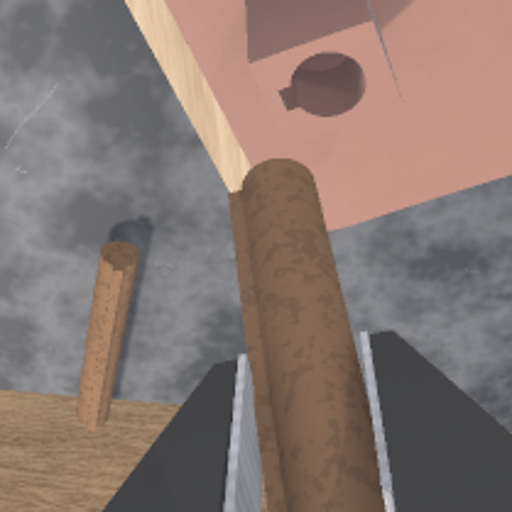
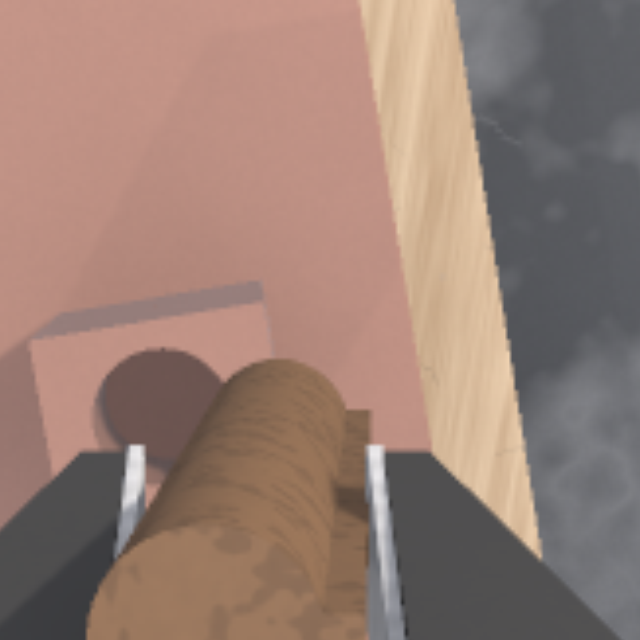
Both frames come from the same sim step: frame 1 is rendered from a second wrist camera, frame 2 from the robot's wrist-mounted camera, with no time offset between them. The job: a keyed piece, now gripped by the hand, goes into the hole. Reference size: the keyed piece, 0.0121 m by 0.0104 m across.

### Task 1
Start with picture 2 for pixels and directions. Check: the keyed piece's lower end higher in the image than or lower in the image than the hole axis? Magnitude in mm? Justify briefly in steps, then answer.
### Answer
Tip at (278, 428), hole at (162, 417)
Gap along the axis ≈ 22.0 mm
Pushed straight in, it lands at (275, 392)
Its miss has a component of 25.4 px toward the top of the picture
Scale that way ≈ 11.68 px/mm
Offset = 25.4 / 11.68 = 2.2 mm
Answer: Higher, 2.2 mm
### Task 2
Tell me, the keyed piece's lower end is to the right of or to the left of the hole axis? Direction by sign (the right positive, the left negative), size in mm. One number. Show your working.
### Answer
Tip at (278, 428), hole at (162, 417)
Gap along the axis ≈ 22.0 mm
Pushed straight in, it lands at (275, 392)
Its miss has a component of 113.0 px to the right
Scale that way ≈ 11.85 px/mm
Offset = 113.0 / 11.85 = 9.5 mm
Answer: 9.5
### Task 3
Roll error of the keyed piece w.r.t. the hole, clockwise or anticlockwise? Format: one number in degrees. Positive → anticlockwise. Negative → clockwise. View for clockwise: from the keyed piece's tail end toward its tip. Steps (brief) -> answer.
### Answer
Across its tip, its midline runs from (197, 427) to (359, 428)
Matched to the hole, that would run from (198, 440) to (358, 415)
So it's rolled about 10° clockwise
Answer: -10
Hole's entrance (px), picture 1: (328, 85)
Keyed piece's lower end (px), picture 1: (278, 188)
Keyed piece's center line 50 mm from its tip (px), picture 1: (333, 476)
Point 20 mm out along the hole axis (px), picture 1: (341, 155)
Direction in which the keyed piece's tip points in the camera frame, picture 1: [-0.16, -0.74, 0.65]
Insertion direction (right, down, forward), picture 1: [-0.10, -0.75, 0.65]
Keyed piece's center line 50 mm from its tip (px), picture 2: (231, 565)
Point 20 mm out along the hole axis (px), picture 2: (151, 452)
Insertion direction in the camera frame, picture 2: [0.00, -0.11, 0.99]
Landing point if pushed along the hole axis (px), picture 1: (271, 108)
